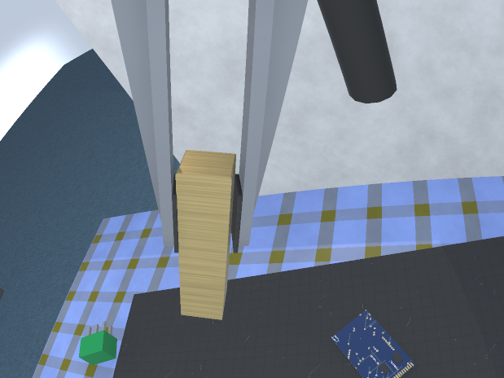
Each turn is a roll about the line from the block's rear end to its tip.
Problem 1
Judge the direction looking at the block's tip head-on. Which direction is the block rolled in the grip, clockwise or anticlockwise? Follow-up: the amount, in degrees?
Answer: Anticlockwise, 9°

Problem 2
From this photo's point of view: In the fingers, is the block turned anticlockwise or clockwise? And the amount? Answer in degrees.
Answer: Clockwise, 9°

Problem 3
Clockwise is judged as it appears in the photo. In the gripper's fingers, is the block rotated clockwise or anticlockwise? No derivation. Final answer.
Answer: Clockwise

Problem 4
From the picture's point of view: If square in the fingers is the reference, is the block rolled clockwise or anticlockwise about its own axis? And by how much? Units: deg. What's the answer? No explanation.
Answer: Clockwise, 9°
